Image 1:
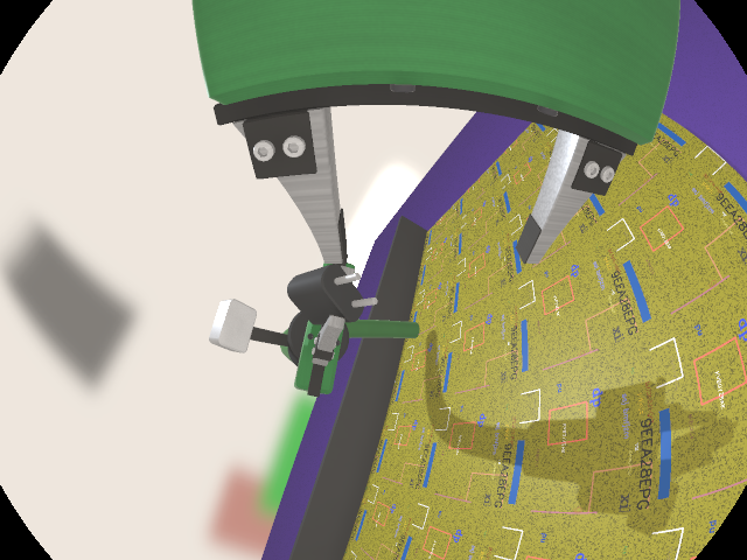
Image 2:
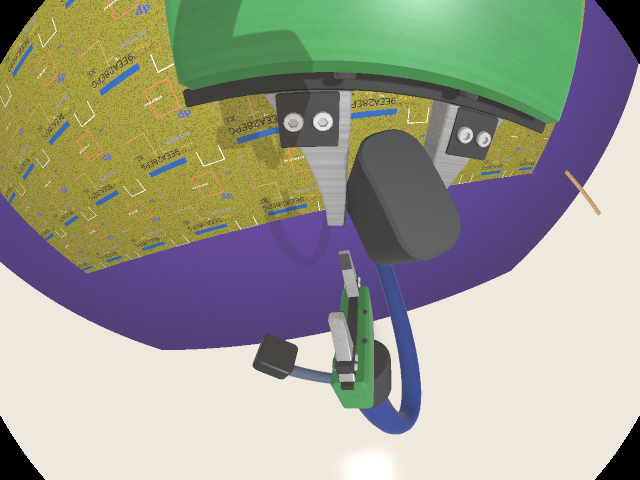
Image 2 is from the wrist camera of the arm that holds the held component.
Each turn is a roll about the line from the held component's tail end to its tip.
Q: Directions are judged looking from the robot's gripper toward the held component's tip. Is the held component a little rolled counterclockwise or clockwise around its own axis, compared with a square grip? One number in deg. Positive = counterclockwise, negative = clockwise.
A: 23
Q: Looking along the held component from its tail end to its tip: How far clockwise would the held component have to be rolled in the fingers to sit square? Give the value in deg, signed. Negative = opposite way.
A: 23
